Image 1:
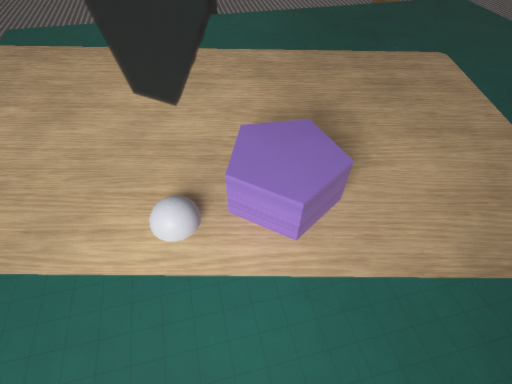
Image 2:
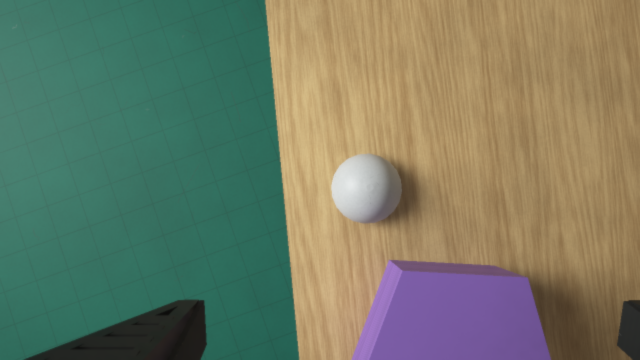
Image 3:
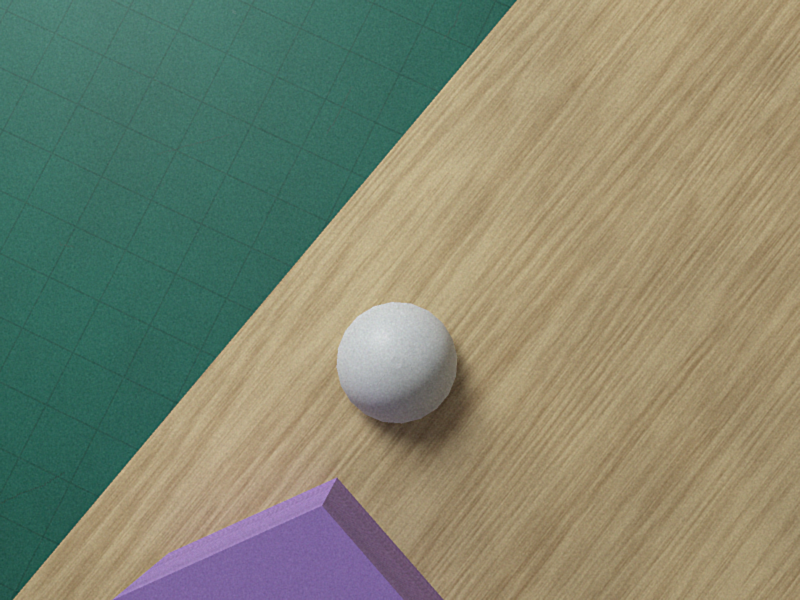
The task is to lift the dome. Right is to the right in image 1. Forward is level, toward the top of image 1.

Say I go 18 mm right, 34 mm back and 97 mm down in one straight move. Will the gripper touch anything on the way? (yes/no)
yes
